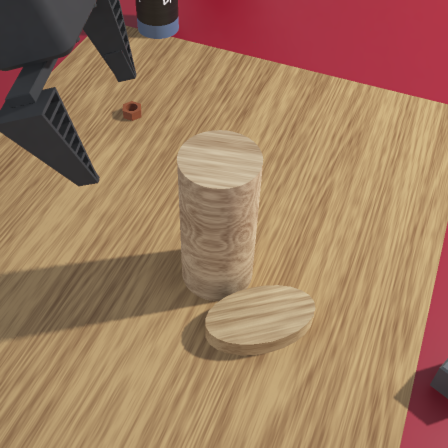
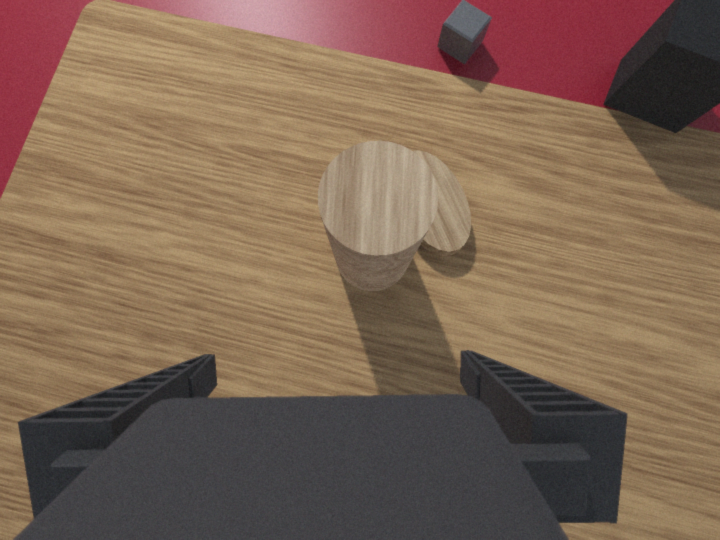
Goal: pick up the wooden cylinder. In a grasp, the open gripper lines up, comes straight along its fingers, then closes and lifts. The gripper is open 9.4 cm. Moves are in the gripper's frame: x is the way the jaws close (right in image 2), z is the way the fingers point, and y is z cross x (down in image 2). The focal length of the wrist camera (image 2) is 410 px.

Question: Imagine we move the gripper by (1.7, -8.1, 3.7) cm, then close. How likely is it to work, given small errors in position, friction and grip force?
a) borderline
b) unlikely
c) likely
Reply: a

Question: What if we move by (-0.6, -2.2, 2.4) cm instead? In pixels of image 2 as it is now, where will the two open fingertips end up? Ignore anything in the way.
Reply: (217, 299) and (434, 296)

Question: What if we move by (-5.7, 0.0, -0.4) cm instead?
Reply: (60, 376) and (309, 372)
